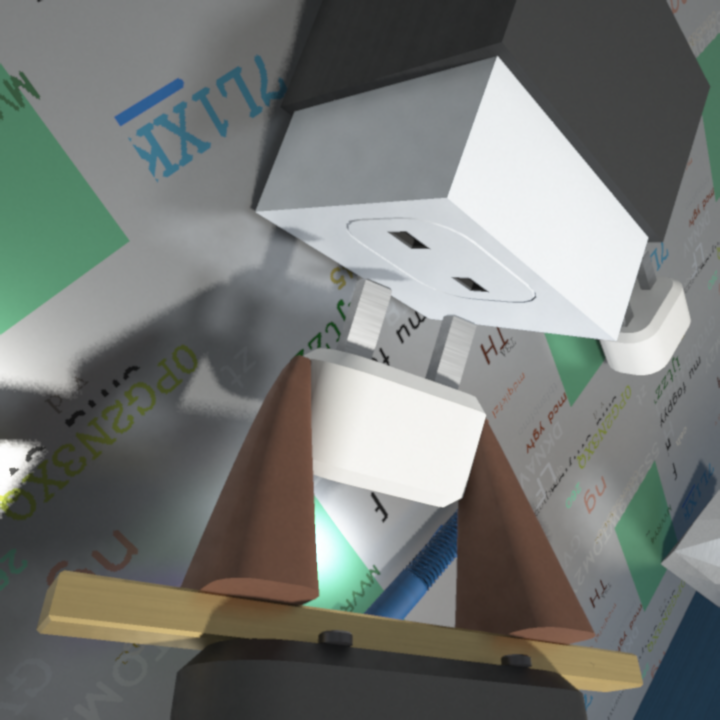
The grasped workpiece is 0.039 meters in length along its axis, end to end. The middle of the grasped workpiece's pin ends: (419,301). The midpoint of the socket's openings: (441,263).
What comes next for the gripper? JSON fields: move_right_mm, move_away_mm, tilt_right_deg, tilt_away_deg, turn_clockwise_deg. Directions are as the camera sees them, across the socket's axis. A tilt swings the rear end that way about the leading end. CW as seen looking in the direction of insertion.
{"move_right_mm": 1.7, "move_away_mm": 1.4, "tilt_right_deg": -3, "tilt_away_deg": -3, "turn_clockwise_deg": 16}
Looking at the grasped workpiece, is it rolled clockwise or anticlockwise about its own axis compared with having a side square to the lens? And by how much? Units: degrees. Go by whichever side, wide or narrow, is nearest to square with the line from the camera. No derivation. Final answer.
29 deg clockwise
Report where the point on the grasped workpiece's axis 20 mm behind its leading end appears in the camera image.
(392,392)
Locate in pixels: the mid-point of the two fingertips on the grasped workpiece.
(390,394)
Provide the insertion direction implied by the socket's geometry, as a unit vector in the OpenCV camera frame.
[0.34, -0.93, 0.12]
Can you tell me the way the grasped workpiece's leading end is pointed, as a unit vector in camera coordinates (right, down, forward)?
[0.29, -0.95, 0.08]
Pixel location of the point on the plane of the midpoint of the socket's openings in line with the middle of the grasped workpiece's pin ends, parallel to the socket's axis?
(434,259)
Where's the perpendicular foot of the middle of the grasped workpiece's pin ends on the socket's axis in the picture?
(426,305)
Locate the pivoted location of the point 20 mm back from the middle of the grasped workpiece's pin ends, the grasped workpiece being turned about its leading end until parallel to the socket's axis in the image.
(388,390)
